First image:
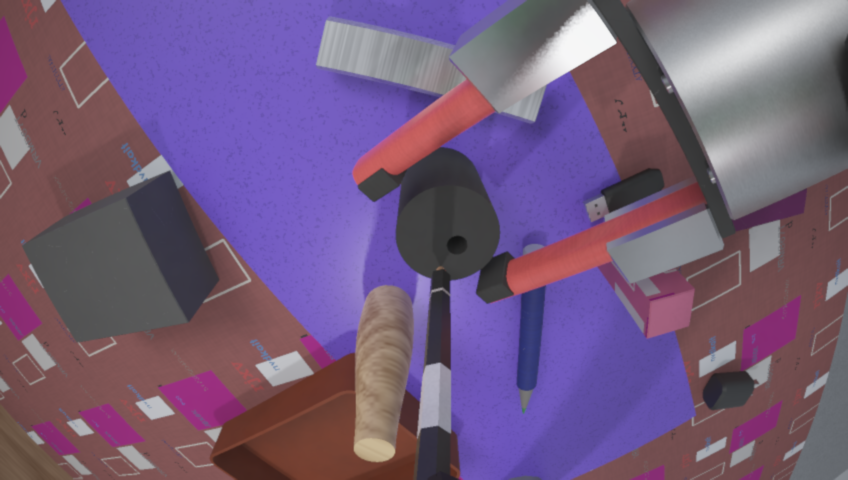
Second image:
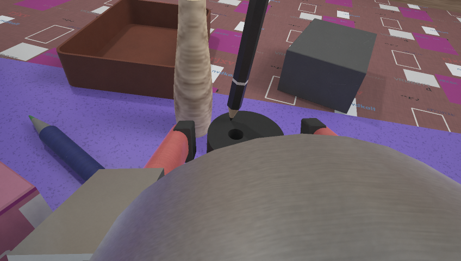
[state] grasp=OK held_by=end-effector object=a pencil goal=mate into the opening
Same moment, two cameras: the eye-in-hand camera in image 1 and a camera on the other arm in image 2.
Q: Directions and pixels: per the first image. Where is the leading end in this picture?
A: (440, 266)
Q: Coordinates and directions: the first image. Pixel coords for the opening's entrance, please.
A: (457, 245)
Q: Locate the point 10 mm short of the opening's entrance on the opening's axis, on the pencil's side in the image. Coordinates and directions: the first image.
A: (459, 256)
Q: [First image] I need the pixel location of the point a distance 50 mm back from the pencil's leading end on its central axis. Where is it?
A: (438, 336)
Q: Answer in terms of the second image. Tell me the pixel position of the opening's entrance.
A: (235, 134)
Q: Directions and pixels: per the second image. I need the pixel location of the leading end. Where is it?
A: (230, 120)
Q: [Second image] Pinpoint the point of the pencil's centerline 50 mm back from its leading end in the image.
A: (251, 33)
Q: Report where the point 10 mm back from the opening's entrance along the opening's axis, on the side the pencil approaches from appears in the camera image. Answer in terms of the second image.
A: (237, 119)
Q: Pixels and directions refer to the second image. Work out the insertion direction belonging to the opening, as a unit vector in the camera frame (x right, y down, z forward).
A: [-0.08, 0.73, 0.67]
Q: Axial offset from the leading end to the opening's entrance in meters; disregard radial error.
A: 0.0002 m
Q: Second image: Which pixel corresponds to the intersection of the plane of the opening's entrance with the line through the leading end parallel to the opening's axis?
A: (230, 120)
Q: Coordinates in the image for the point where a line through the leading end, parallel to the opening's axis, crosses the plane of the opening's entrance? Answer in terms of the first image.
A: (440, 266)
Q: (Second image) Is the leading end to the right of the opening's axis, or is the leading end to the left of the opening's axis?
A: left
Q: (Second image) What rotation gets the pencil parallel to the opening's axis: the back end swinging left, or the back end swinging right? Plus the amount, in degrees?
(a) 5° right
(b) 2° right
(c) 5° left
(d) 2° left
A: c
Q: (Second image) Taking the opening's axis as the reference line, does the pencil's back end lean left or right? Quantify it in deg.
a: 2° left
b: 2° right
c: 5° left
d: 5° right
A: d
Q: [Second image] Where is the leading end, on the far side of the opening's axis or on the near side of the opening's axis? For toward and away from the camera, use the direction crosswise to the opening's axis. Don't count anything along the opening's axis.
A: far side
